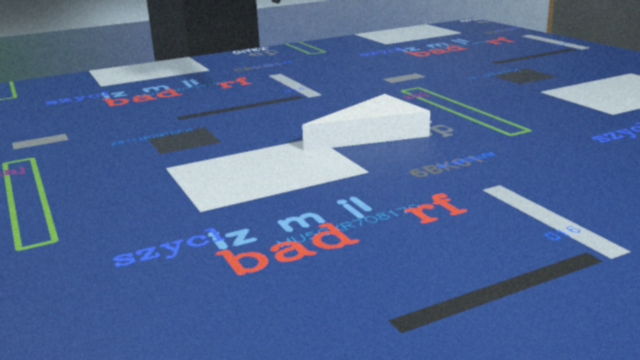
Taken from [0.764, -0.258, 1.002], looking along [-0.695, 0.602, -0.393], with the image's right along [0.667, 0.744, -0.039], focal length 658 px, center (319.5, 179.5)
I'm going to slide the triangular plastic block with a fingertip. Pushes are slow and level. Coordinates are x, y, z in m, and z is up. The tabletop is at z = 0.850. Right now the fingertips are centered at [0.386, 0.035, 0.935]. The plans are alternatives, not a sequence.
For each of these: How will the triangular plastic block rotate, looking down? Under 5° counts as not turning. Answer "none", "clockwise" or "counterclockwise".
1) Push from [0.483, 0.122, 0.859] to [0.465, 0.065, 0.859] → none
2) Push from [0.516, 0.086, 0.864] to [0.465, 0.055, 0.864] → counterclockwise
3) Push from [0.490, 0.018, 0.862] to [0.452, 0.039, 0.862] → clockwise
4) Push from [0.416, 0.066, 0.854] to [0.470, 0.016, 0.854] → counterclockwise
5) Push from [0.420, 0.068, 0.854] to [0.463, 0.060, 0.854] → clockwise
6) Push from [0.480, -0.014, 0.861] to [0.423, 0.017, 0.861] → clockwise
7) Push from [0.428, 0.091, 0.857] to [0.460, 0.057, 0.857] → clockwise
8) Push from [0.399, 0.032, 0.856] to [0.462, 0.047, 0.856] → counterclockwise
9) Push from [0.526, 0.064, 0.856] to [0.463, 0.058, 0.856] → counterclockwise
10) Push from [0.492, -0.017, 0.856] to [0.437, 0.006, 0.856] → clockwise
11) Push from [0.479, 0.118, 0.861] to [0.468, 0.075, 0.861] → none
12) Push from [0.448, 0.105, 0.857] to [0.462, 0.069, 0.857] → none
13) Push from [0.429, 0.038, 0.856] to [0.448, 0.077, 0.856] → clockwise
